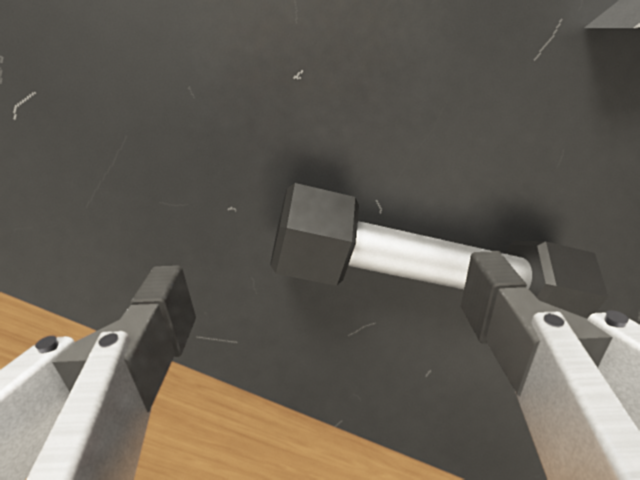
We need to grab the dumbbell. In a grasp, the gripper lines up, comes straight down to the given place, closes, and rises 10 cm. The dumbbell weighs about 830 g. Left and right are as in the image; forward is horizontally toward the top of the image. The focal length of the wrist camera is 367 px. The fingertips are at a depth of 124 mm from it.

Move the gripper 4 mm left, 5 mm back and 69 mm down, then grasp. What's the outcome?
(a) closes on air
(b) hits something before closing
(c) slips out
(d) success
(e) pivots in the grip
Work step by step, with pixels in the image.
Open fingertips: [222, 215] and [405, 206]
Their height above the table: 20 mm
Way in: clear.
The fingers overlap it by 25 mm from their tips.
Width at the pads: 39 mm
Once gripped, the pads press on it about 5° from head-on.
Weight: about 830 g
Center of mass: [434, 260], 69 mm horizontally from the middle of where it's gripped
That's more twist than the pads can resist.
Answer: e

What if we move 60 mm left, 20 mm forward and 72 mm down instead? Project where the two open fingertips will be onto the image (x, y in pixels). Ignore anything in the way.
[100, 167] and [294, 158]

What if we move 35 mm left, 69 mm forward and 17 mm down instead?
[39, 63] and [369, 47]
